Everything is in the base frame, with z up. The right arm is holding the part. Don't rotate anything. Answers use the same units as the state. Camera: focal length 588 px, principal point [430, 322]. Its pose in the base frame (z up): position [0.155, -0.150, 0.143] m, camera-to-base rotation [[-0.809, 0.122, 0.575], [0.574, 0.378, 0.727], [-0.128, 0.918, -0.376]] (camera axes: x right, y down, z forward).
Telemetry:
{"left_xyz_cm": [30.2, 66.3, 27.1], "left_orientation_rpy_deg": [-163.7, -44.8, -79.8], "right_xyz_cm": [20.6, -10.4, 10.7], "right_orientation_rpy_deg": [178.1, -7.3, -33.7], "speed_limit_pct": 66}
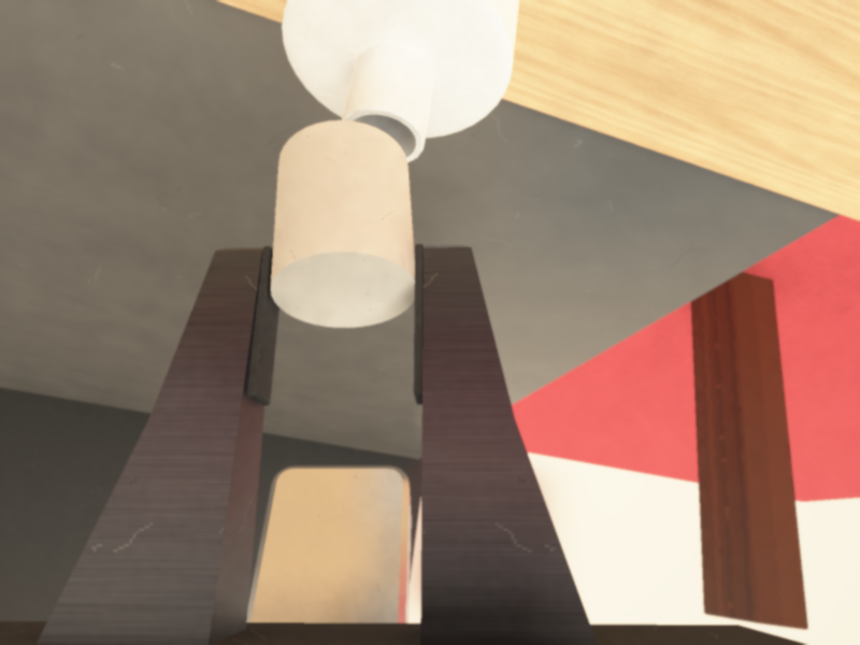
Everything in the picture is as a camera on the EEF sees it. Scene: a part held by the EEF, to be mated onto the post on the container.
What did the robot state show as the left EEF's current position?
[30.2, 66.3, 27.1]
